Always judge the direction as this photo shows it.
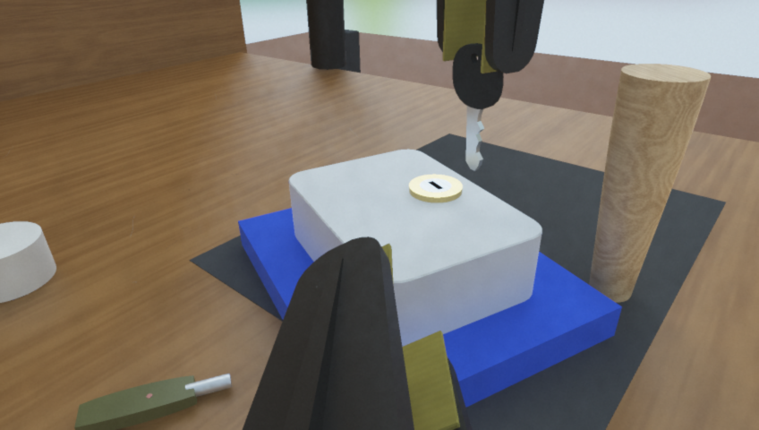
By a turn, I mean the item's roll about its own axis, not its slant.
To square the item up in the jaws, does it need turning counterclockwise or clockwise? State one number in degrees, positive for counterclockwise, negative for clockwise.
-8
